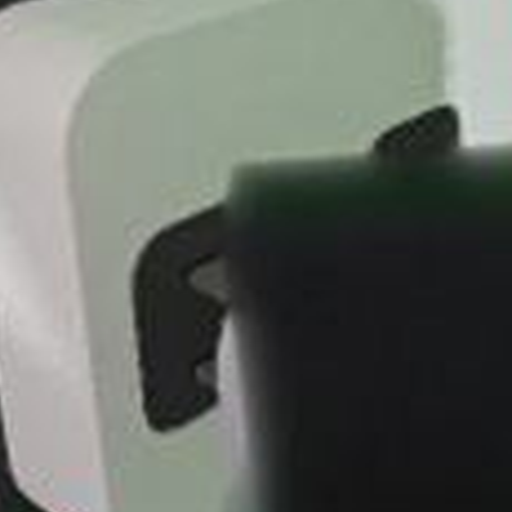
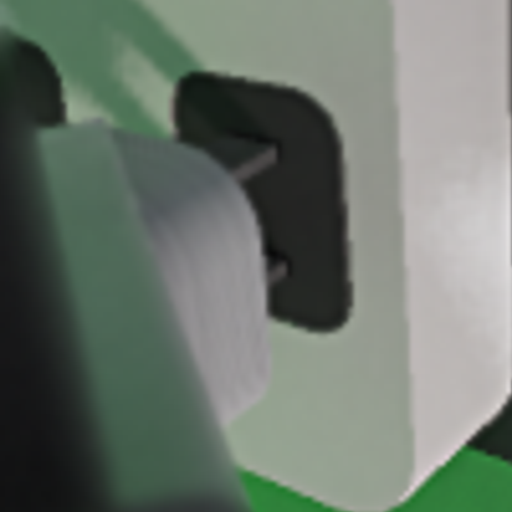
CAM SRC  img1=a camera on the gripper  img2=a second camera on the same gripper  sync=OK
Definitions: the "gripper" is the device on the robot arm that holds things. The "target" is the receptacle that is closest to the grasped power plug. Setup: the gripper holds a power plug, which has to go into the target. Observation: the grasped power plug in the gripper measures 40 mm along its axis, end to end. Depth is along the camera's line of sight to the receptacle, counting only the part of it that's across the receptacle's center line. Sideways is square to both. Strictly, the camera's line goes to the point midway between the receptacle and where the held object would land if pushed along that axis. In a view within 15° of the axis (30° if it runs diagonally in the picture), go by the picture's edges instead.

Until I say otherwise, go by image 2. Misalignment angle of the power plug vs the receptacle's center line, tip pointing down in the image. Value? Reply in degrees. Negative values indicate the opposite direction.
0
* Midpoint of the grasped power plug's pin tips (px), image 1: [210, 315]
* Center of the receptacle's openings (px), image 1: [211, 313]
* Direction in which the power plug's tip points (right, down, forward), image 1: [-0.76, -0.29, 0.58]
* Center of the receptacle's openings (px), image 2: [257, 202]
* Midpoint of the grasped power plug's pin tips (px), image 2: [258, 203]
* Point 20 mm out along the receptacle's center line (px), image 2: [126, 283]
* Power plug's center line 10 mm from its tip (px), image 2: [195, 242]
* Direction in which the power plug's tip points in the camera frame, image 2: [0.71, -0.34, 0.62]
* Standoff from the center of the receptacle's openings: 0.2 mm
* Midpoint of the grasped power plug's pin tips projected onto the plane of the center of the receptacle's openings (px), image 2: [259, 202]
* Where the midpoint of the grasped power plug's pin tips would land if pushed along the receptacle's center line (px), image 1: [210, 314]
